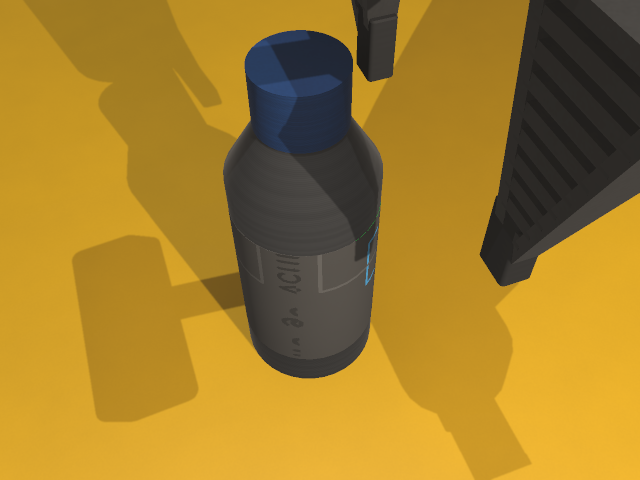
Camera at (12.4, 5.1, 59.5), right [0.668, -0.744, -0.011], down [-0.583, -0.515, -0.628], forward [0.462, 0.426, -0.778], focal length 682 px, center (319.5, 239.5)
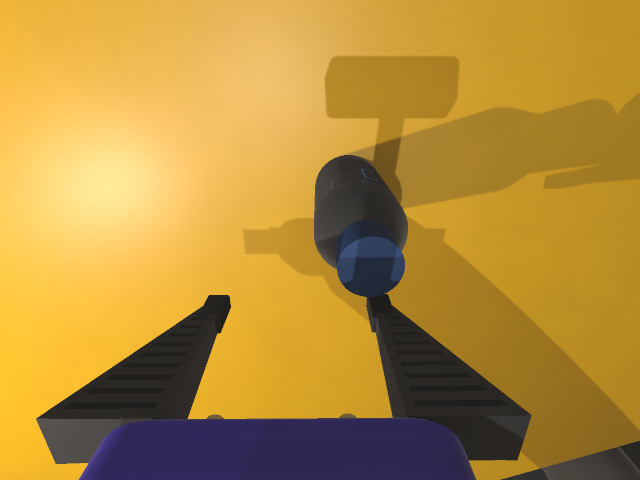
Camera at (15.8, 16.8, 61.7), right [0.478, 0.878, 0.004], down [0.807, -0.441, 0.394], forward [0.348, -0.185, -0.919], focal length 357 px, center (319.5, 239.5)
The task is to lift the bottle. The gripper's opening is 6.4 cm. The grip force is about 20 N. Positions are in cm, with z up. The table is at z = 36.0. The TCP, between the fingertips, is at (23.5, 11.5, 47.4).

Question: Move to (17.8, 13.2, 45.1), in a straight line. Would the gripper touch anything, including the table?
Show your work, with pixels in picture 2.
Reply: Path of the gripper's tip: (298, 300) to (272, 167)
Height above the table: 11.4 cm to 9.1 cm
After 0.7 cm, a finger hits the bottle at (372, 296).
Answer: Yes.

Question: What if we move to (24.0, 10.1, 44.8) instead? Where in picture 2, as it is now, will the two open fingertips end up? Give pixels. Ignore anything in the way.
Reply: (225, 292) and (341, 291)

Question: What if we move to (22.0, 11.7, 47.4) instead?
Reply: (216, 275) and (356, 274)

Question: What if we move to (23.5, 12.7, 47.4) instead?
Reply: (252, 290) and (390, 289)
